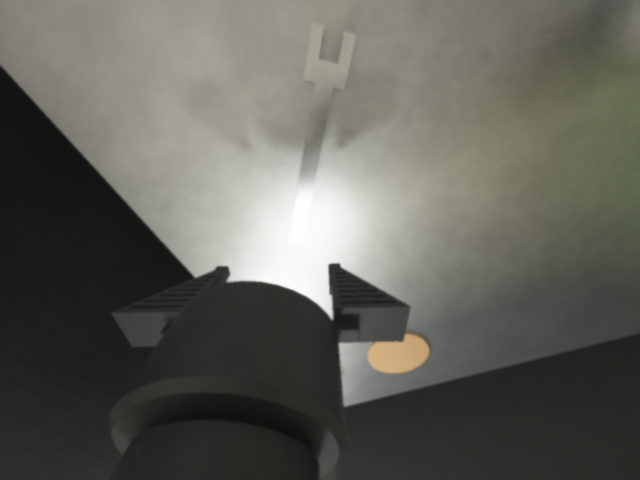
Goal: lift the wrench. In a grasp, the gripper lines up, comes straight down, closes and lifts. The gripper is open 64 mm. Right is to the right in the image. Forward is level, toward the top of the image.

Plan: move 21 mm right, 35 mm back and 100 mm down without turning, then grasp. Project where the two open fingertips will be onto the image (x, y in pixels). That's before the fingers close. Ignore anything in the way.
(285, 241) and (344, 240)

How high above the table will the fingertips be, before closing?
5 mm

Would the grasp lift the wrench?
No.
